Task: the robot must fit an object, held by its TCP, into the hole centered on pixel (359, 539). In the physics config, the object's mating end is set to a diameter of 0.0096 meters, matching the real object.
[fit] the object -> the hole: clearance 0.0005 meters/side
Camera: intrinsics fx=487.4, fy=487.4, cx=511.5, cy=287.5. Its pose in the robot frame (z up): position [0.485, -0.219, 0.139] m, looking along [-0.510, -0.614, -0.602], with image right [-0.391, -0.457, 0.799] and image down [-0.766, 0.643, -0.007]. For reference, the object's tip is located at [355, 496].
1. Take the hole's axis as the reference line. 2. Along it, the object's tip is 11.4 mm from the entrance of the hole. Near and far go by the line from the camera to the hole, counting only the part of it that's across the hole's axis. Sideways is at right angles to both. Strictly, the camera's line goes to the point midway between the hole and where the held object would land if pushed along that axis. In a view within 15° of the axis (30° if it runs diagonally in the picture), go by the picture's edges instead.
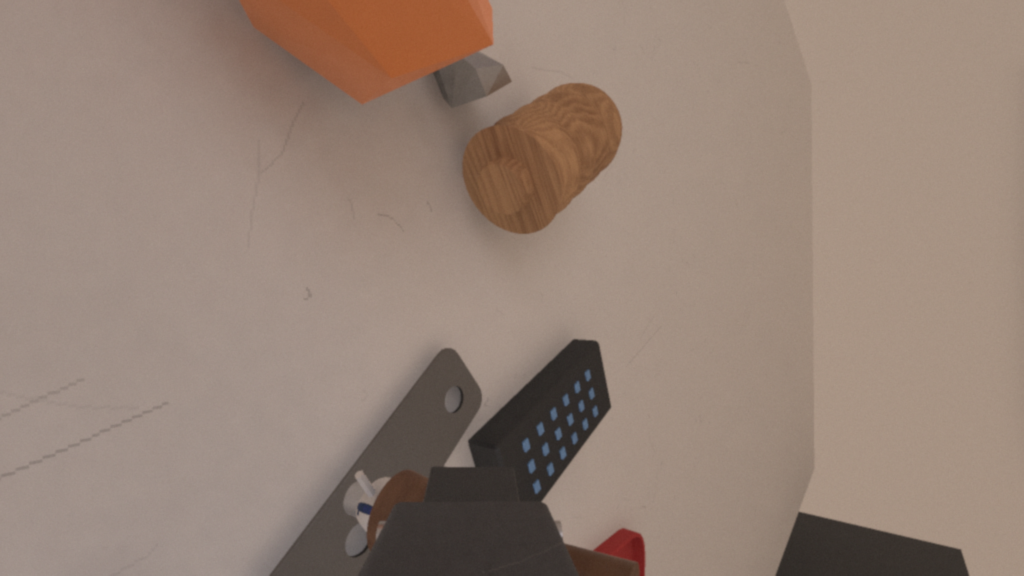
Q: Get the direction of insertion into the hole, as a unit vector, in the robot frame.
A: [0.00, 0.00, -1.00]
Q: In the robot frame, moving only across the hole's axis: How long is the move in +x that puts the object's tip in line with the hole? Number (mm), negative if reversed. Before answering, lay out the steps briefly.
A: Move down in the image ≈ 9.8 mm, along [-0.21, 0.98, 0.00]
Move away from the camera ≈ 19.6 mm, along [-0.98, -0.21, 0.00]
x: 9.8 × -0.21 + 19.6 × -0.98 = -21.3 mm
Answer: -21.3
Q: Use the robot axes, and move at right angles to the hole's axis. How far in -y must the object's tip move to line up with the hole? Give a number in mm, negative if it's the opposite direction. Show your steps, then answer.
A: Move down in the image ≈ 9.8 mm, along [-0.21, 0.98, 0.00]
Move away from the camera ≈ 19.6 mm, along [-0.98, -0.21, 0.00]
y: 9.8 × 0.98 + 19.6 × -0.21 = 5.5 mm
Answer: -5.5
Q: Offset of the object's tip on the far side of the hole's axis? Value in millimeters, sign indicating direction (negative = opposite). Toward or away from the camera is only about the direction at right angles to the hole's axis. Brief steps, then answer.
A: Tip at [355, 496], hole at [359, 539]
Gap along the axis ≈ 11.4 mm
Pushed straight in, it lands at [332, 487]
Its miss has a component of 47.7 px towards the camera
Scale that way ≈ 2.44 px/mm
Offset = 47.7 / 2.44 = 19.5 mm
Answer: -19.5
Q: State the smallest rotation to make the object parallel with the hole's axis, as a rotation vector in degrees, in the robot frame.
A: [-4, 10, 0]
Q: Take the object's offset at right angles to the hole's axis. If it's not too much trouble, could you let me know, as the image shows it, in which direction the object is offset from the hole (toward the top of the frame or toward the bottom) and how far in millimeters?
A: Toward the top of the frame, 9.8 mm
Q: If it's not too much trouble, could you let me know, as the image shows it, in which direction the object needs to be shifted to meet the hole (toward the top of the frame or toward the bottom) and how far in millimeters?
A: Toward the bottom of the frame, 9.8 mm
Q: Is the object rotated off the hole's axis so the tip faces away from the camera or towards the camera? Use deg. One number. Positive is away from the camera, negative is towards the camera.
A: -11
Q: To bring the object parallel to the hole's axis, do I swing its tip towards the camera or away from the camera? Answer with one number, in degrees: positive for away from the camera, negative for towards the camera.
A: 11
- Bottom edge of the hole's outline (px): [351, 556]
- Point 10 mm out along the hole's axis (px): [379, 549]
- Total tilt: 11 deg
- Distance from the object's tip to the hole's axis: 21.9 mm
